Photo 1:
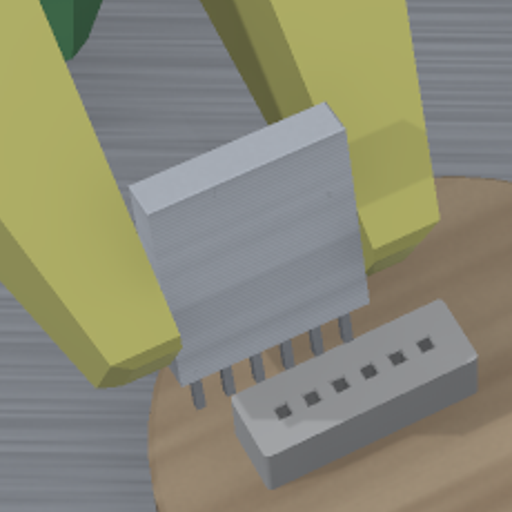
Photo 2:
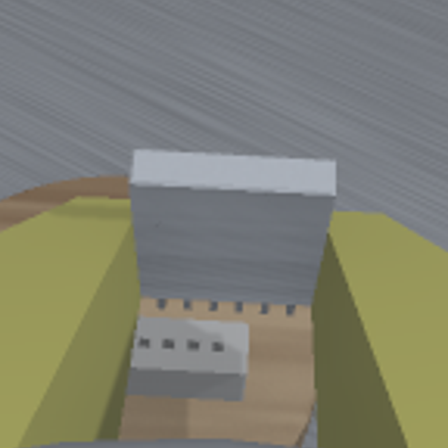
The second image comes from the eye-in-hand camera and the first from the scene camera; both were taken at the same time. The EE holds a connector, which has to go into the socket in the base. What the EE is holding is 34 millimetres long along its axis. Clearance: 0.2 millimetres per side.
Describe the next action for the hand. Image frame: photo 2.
Tilt the connector's top 10° away from the camera, pivoting on its bottom. Shift the connector 9.4 mm left. Then push it straight in.
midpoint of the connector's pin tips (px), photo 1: (273, 371)
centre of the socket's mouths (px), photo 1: (354, 377)
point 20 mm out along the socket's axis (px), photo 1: (348, 281)
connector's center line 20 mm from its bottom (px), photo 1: (252, 247)
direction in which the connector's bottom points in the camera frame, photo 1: [0.06, 0.65, 0.76]
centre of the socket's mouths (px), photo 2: (156, 342)
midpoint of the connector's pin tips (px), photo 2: (226, 308)
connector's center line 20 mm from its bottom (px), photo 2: (230, 235)
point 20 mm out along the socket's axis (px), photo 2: (157, 255)
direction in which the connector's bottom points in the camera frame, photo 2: [-0.06, 0.53, 0.84]
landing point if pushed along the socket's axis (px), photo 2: (222, 345)
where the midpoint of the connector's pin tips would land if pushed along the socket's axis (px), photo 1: (278, 414)
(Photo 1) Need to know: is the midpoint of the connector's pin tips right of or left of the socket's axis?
left
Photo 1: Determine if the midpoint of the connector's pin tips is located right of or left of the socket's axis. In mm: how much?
8.6 mm left
